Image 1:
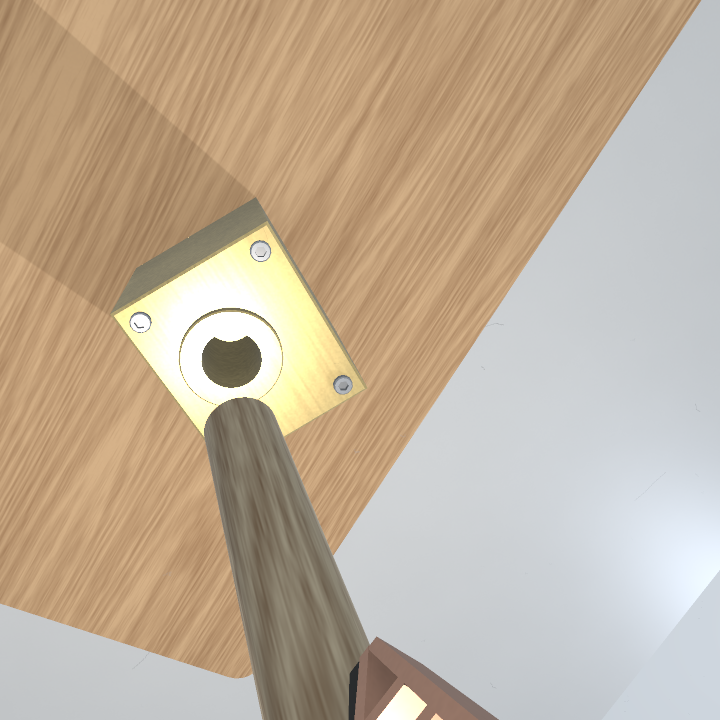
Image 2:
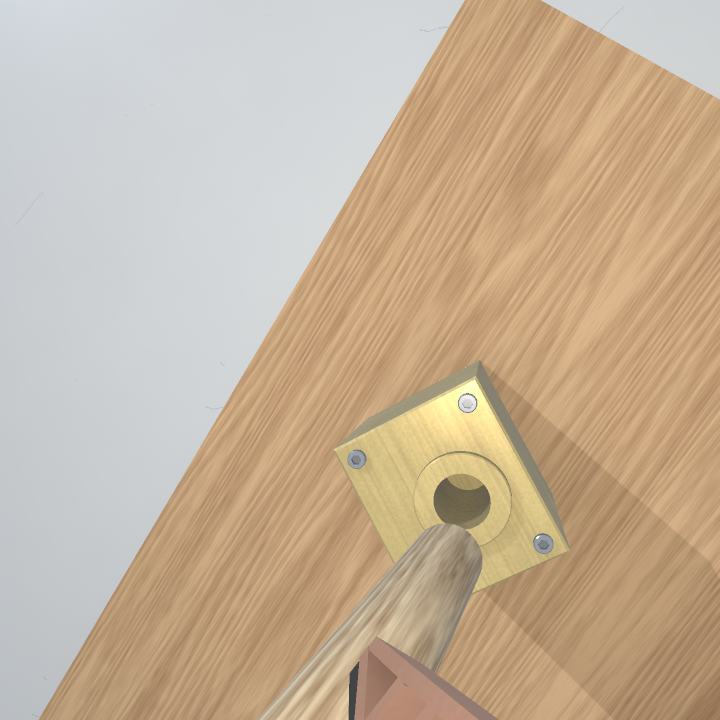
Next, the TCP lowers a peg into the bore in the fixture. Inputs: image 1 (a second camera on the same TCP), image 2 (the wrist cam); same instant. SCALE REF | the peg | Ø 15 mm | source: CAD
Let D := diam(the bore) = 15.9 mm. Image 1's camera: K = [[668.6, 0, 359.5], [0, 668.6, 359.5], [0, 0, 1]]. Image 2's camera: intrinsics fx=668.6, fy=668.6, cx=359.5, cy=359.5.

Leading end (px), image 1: [240, 429]
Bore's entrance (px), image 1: [231, 360]
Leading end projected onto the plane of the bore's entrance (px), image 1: [236, 360]
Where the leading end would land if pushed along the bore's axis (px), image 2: [457, 501]
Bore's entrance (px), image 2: [461, 501]
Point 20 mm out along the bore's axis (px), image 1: [233, 387]
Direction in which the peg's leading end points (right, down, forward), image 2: [0.30, 0.00, 0.95]
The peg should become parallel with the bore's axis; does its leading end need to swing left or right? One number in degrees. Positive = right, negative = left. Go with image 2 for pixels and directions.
-7
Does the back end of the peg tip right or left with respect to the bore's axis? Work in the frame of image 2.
Left
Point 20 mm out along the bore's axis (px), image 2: [458, 524]
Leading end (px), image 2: [447, 558]
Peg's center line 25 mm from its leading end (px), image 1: [262, 499]
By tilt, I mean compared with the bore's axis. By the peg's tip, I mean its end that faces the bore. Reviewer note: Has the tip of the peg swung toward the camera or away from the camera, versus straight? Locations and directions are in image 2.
The tip has swung 3° away from the camera.
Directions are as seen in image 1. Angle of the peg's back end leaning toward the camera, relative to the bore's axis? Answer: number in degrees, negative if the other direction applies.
-4
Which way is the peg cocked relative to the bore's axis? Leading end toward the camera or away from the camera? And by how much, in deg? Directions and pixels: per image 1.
4° toward
